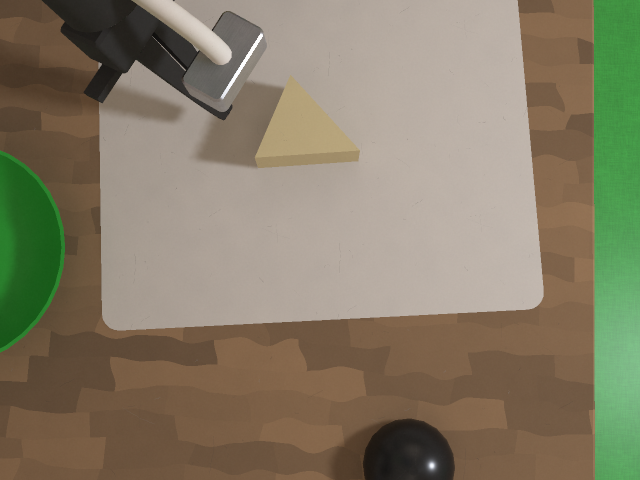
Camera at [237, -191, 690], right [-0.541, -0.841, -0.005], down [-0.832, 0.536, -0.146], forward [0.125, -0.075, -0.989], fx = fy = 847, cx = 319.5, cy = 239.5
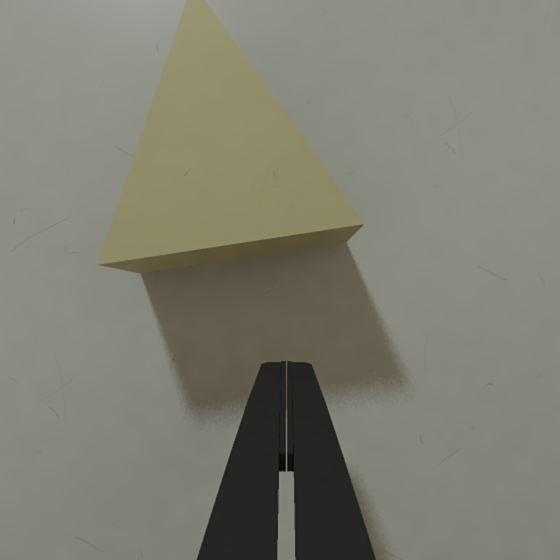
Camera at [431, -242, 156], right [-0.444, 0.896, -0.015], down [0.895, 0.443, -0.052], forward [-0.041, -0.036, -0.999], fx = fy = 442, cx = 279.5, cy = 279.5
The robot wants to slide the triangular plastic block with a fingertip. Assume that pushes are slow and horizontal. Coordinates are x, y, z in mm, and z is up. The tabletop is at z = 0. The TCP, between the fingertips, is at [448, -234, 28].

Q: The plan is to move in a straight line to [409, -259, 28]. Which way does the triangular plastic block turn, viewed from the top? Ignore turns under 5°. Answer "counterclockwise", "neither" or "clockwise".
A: counterclockwise

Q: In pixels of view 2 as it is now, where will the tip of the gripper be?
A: [269, 209]

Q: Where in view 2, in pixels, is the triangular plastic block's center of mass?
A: [226, 174]
